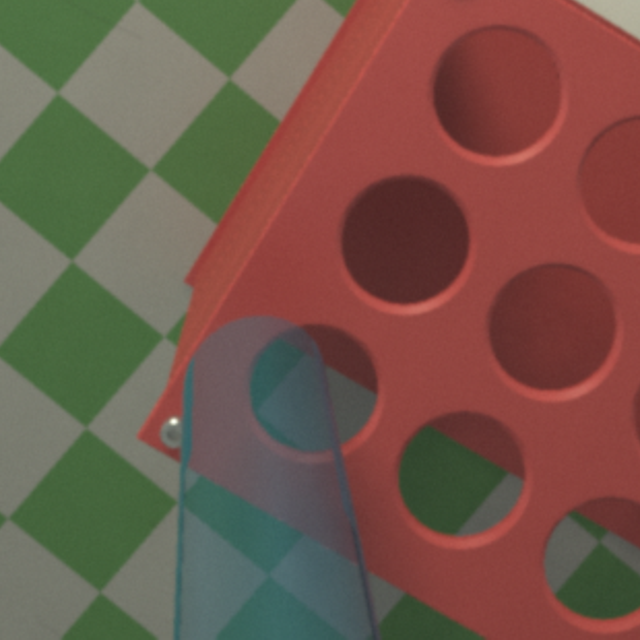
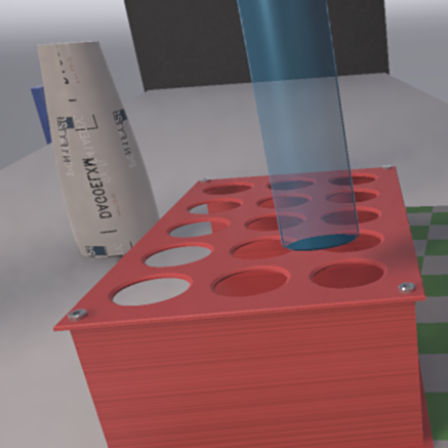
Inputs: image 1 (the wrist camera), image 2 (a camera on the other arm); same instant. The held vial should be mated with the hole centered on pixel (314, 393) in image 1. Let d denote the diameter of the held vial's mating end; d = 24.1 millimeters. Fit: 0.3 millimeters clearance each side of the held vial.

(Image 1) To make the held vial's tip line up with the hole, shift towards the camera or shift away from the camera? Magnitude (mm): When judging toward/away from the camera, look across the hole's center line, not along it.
away, 12.8 mm
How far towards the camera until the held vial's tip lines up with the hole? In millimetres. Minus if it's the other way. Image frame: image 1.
-12.8
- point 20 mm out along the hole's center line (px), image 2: (342, 216)
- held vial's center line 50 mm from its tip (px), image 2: (294, 72)
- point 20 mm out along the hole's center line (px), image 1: (312, 468)
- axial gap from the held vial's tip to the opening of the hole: 17.1 mm
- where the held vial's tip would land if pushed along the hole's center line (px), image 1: (261, 325)
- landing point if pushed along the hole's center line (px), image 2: (327, 292)
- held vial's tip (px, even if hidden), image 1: (255, 380)
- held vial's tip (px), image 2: (321, 242)
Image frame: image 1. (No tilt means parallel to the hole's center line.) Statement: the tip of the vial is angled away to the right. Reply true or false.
false
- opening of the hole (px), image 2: (348, 272)
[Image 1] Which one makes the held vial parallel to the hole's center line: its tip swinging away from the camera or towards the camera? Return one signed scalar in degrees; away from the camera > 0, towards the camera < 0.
1
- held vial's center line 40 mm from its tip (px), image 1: (271, 579)
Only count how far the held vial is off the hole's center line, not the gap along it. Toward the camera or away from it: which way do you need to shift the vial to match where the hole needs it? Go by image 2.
Away
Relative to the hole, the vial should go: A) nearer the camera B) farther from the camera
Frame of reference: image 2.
B
